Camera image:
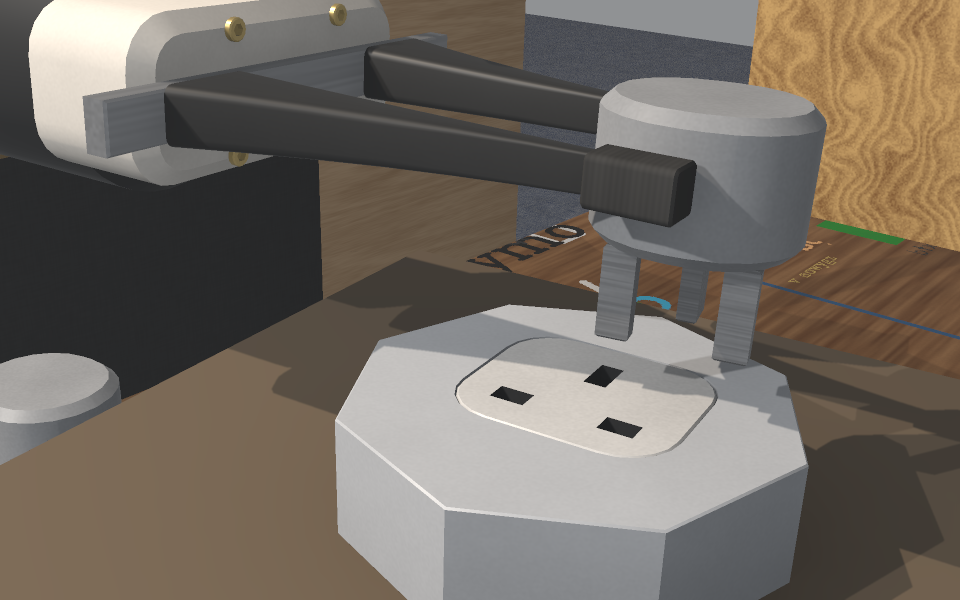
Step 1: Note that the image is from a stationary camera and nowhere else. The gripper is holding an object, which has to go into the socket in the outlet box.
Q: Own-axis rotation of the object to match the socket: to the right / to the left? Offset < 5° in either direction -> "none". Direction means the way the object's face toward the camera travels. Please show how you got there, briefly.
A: Across its leading end, its midline runs from (610, 315) to (755, 344)
Matched to the socket, that would run from (614, 311) to (753, 348)
So it's rolled about 9° to the right
=> left
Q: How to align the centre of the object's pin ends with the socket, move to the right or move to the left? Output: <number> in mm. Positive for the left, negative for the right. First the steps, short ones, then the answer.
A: Leading end at (681, 329), socket at (587, 390)
Gap along the axis ≈ 10.1 mm
Pushed straight in, it lands at (676, 376)
Its miss has a component of 87.8 px to the right
Scale that way ≈ 5.25 px/mm
Offset = 87.8 / 5.25 = 16.7 mm
=> 16.7
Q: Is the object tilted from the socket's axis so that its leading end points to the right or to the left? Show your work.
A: Leading end at (681, 329)
30 mm back along its center line: (702, 178)
If it were straight, that would be at (697, 179)
The difference has a component of 4.6 px to the right
At about 5.6 px/mm, that's 4.6 / 5.6 = 0.8 mm
Its rear end leans asin(0.8 / 30) = 2° that way, so its leading end points to the left
=> left
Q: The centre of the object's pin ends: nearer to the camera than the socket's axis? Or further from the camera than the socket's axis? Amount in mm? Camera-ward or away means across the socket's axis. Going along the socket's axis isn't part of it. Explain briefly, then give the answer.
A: Leading end at (681, 329), socket at (587, 390)
Gap along the axis ≈ 10.1 mm
Pushed straight in, it lands at (676, 376)
Its miss has a component of 23.2 px further from the camera
Scale that way ≈ 2.34 px/mm
Offset = 23.2 / 2.34 = 9.9 mm
=> further, 9.9 mm
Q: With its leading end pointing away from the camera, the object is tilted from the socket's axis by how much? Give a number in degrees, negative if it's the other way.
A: -1
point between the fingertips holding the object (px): (731, 165)
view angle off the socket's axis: 63°
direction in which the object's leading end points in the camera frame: [-0.06, 0.92, 0.38]
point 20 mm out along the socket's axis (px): (594, 293)
